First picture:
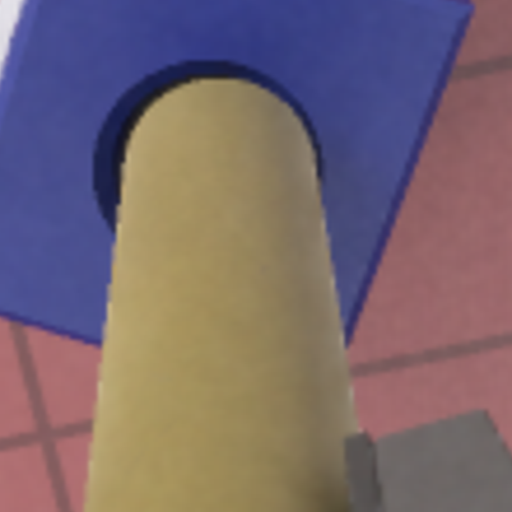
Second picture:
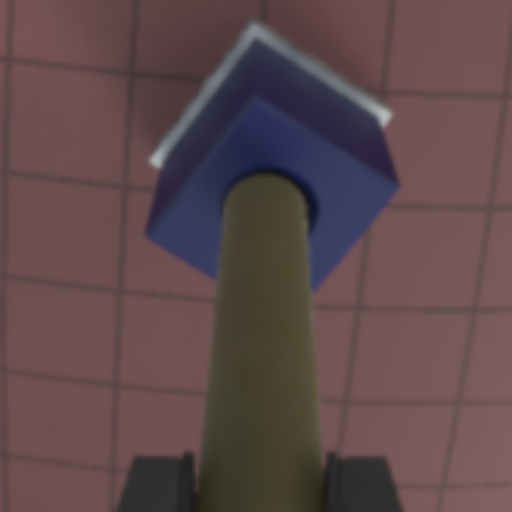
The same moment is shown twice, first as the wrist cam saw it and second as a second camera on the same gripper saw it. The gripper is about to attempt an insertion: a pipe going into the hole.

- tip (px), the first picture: (219, 171)
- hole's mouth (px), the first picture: (207, 171)
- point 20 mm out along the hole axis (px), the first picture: (209, 255)
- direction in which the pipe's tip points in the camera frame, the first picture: [-0.01, -0.30, 0.95]
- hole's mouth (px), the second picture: (269, 210)
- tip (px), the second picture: (264, 210)
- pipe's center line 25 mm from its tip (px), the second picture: (263, 277)
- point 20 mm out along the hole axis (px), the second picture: (270, 258)
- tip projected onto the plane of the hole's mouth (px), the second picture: (264, 209)
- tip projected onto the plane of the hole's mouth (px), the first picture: (219, 169)

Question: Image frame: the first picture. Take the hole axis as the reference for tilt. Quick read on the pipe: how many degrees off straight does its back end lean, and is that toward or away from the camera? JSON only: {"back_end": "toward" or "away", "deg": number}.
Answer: {"back_end": "toward", "deg": 2.0}

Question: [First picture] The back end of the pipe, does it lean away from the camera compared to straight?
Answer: No

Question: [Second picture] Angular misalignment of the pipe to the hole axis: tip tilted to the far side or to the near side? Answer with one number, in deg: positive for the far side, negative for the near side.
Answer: -2.0

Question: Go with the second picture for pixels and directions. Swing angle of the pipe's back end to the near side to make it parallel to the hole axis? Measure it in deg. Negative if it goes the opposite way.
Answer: 2.0

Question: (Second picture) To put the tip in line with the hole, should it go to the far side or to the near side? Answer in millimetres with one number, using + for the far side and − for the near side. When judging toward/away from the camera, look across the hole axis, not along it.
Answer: 0.1
